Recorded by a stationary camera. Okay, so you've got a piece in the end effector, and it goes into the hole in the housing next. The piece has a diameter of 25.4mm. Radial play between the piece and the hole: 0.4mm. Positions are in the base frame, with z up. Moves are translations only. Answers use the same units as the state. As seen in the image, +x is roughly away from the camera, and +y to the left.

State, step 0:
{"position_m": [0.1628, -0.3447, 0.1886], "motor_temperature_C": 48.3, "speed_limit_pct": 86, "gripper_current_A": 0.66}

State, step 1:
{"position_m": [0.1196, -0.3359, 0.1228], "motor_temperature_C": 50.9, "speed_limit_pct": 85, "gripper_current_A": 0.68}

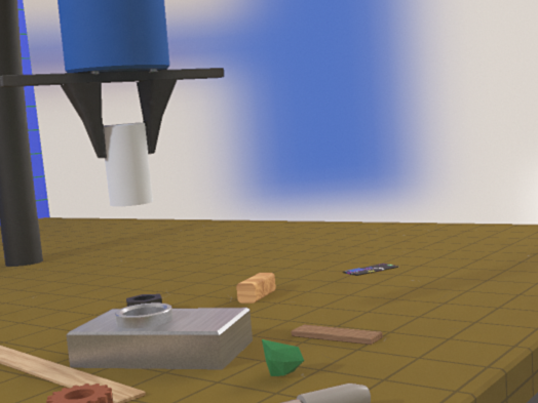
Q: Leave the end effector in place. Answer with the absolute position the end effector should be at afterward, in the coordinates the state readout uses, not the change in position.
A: [0.1196, -0.3359, 0.1228]
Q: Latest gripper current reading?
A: 0.68 A
